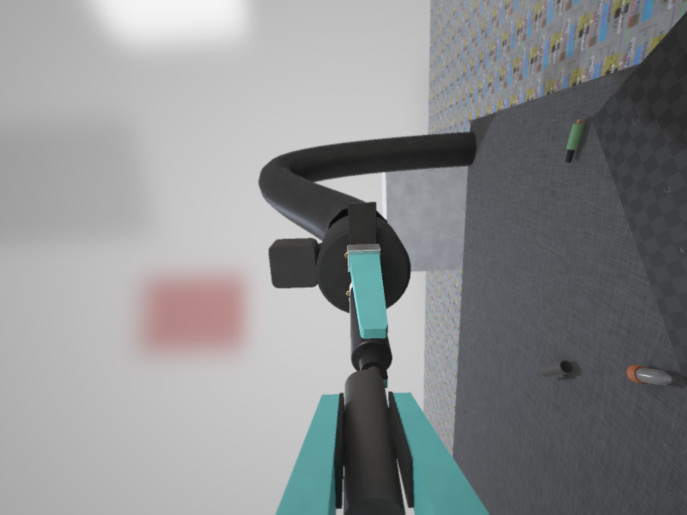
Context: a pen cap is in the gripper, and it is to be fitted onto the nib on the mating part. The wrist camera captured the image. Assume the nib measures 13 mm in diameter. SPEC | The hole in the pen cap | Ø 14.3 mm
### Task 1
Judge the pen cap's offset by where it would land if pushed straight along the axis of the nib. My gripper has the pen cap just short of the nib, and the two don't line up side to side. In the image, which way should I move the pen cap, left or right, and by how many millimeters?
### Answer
Right, 4 mm
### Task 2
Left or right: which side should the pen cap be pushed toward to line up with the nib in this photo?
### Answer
right
